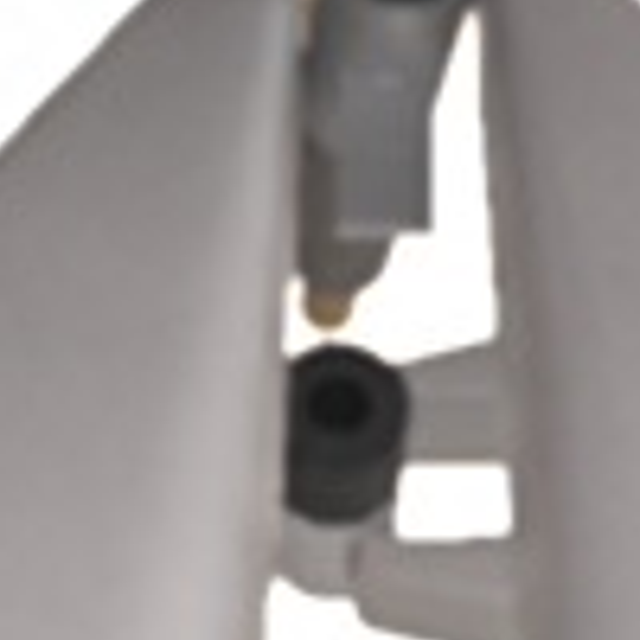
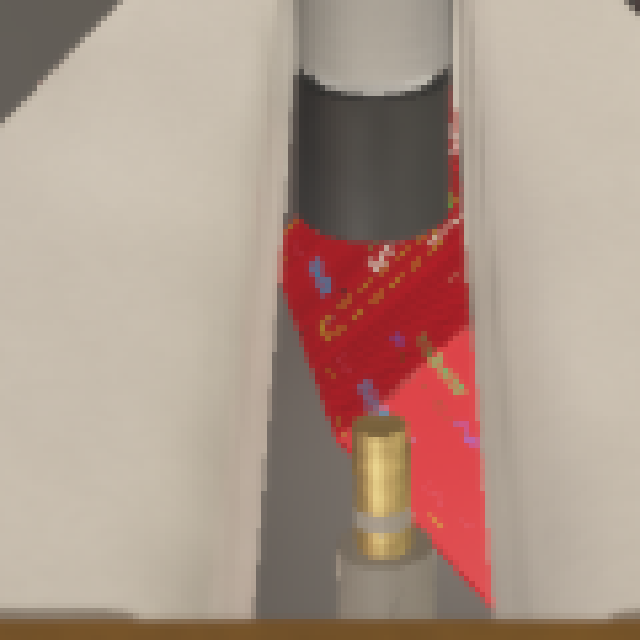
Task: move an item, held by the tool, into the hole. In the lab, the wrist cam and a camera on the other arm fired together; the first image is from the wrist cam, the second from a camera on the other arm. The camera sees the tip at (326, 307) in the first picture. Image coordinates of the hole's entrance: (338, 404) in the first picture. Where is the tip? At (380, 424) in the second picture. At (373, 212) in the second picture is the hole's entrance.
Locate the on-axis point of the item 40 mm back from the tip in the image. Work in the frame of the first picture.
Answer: (377, 60)
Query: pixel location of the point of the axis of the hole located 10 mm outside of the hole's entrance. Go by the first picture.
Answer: (341, 354)
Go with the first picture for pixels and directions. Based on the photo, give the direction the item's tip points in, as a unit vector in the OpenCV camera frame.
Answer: [-0.10, 0.52, 0.85]
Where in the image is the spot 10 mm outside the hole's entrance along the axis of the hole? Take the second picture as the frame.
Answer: (373, 324)
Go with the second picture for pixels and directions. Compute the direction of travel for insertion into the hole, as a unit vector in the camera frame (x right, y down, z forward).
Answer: [0.00, -0.96, -0.28]
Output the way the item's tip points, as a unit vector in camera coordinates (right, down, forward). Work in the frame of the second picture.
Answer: [-0.04, -0.98, -0.22]
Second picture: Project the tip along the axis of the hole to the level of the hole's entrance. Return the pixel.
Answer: (380, 205)
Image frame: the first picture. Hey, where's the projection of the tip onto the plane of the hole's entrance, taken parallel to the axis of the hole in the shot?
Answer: (322, 410)
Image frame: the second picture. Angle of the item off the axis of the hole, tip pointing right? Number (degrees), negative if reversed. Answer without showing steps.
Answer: -2
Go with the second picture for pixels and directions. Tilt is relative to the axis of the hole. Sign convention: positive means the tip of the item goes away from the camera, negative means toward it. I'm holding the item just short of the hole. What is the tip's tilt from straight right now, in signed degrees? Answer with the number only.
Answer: 4
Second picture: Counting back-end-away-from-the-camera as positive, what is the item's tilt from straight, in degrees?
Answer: -4 degrees
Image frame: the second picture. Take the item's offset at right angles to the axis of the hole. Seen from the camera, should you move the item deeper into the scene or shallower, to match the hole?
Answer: Shallower
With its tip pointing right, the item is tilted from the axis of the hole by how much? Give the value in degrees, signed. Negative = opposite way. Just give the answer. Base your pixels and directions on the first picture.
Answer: -4
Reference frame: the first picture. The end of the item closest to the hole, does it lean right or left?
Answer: It leans left.
